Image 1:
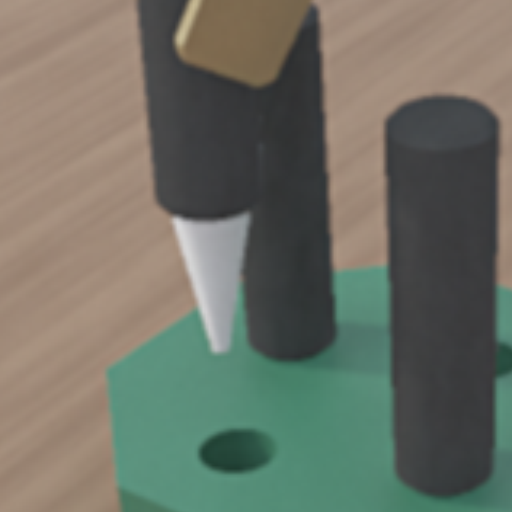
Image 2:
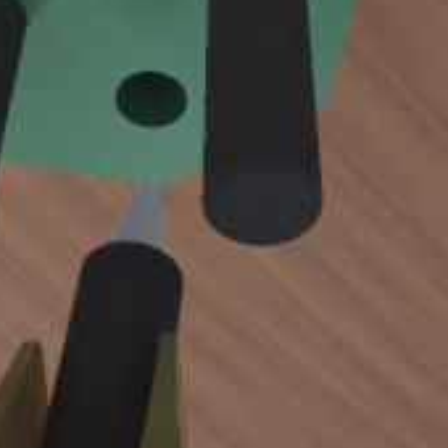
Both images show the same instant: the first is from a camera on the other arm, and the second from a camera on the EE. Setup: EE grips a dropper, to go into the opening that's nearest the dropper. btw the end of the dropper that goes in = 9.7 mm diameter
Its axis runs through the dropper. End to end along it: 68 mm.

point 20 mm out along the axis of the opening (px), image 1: [224, 318]
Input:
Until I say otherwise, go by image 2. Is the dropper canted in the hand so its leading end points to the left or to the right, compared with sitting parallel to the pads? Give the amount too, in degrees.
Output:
6 degrees right
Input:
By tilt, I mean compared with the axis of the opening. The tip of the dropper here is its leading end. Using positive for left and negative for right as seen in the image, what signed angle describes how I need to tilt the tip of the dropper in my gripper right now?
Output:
4°
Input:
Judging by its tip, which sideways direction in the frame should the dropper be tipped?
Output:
Left
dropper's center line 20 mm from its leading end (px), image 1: [209, 197]
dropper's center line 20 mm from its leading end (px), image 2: [132, 277]
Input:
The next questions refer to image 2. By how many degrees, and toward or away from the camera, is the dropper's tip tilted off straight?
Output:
2 degrees, away from the camera.
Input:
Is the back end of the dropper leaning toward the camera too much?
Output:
Yes
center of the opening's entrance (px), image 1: [237, 450]
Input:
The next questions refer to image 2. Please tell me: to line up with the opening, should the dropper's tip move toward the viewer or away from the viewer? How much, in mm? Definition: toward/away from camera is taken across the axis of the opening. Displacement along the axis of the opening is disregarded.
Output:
0.9 mm toward
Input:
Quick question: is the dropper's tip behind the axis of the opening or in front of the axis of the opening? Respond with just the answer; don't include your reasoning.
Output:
behind
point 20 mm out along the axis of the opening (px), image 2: [144, 191]
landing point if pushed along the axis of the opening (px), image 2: [156, 105]
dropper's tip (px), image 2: [151, 178]
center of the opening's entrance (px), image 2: [151, 99]
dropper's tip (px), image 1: [221, 349]
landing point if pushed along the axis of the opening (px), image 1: [232, 455]
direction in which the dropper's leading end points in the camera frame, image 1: [0.02, 0.80, 0.60]
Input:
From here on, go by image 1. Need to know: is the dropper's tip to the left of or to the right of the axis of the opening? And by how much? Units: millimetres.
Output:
0.8 mm left
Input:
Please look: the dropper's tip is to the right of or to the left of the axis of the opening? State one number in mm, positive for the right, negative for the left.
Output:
-0.8
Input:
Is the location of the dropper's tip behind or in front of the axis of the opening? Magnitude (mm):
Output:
0.9 mm in front
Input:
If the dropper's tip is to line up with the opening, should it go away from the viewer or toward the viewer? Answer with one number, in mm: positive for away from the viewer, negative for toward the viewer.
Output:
0.9
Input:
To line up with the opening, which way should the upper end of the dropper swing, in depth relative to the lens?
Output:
Toward the lens
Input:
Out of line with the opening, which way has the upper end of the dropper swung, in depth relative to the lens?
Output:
Away from the lens
